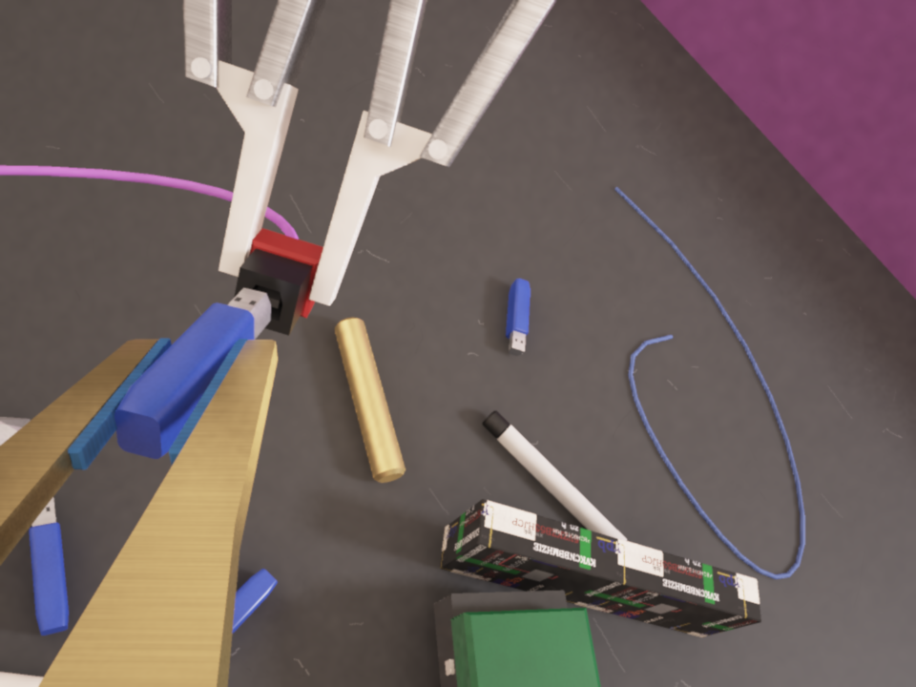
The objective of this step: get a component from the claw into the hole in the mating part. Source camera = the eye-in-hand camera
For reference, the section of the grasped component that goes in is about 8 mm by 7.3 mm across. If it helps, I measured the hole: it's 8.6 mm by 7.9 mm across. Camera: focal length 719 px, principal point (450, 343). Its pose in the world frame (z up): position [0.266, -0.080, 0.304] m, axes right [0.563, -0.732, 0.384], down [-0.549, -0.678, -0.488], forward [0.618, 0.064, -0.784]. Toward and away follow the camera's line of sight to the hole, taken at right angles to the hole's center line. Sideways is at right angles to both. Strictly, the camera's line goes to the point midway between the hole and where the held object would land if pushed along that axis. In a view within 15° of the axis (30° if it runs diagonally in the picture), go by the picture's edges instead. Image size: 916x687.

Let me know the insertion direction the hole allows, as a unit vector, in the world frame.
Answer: [0.83, 0.33, -0.44]

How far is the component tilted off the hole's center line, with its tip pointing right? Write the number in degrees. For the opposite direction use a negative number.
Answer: 4

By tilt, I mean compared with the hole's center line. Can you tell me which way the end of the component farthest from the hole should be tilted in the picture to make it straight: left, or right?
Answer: Right

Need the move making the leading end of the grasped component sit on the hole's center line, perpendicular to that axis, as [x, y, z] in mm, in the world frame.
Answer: [0.2, -1.6, -0.9]

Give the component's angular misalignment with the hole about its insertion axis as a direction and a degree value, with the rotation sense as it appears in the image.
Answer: anticlockwise 8 deg

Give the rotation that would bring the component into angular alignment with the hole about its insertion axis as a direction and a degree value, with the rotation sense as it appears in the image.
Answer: clockwise 8 deg

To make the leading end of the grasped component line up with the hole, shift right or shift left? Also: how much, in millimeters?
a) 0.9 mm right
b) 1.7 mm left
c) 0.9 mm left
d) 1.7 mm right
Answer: d

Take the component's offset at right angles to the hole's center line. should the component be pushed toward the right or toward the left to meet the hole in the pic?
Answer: toward the right

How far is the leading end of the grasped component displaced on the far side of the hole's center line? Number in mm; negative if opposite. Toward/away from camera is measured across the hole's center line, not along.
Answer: -0.7

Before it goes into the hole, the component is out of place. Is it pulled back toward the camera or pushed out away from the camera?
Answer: Pulled back

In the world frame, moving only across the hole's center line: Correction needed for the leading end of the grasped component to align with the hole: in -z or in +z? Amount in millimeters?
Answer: 0.9 mm -z

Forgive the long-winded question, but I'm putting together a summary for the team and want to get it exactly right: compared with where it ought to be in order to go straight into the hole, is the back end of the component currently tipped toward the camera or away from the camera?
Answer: Away
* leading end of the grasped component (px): (255, 303)
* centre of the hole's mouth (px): (264, 302)
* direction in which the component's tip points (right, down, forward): [0.18, -0.51, 0.84]

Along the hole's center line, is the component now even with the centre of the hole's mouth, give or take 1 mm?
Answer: no
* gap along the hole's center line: 4.0 mm
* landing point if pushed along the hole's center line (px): (260, 296)
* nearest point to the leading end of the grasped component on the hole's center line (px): (260, 309)
